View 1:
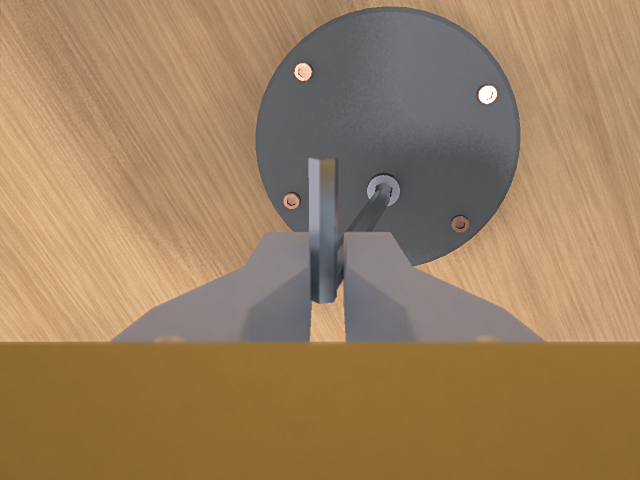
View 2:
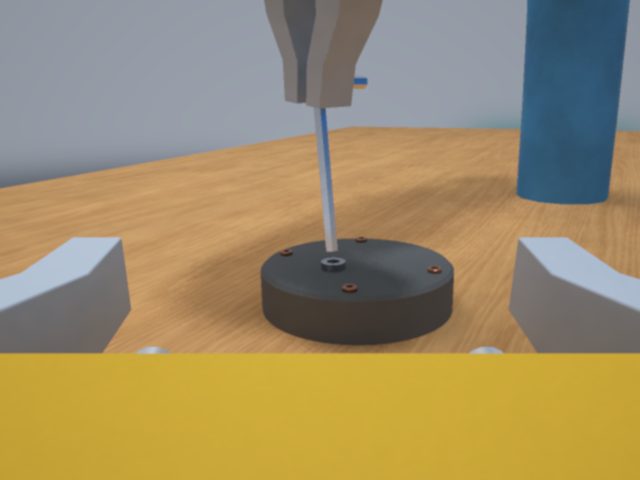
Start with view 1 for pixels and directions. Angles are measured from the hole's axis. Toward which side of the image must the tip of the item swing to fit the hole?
Left

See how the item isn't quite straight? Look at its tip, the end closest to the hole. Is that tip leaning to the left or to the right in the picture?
Right

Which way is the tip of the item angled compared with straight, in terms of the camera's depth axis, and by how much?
Away from the camera, 2°

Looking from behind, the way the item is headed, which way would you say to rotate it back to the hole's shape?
Clockwise.
